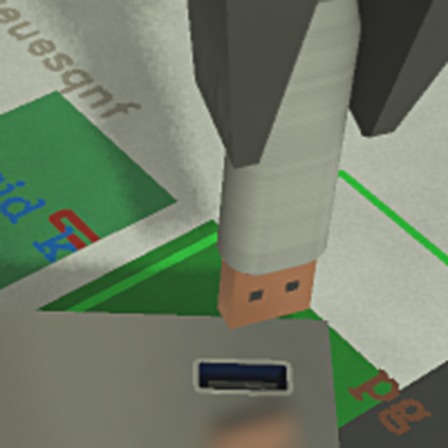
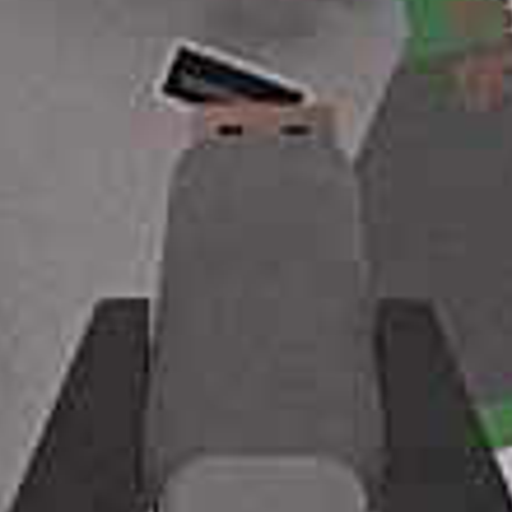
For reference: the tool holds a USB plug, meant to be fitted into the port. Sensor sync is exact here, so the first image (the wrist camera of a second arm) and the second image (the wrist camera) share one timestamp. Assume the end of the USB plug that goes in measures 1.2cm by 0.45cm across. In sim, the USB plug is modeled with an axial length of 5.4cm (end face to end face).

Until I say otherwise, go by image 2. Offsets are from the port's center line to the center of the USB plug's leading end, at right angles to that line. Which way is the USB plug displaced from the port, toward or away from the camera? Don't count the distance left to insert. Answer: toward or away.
toward
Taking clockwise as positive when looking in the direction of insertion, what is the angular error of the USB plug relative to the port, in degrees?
-21.7°
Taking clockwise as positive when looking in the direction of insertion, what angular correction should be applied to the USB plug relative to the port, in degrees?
21.7°
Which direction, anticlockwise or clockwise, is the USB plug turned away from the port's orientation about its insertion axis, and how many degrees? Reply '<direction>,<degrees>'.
anticlockwise,21.7
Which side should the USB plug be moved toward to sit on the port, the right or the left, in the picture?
left
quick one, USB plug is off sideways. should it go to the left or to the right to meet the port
to the left
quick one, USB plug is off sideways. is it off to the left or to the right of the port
to the right
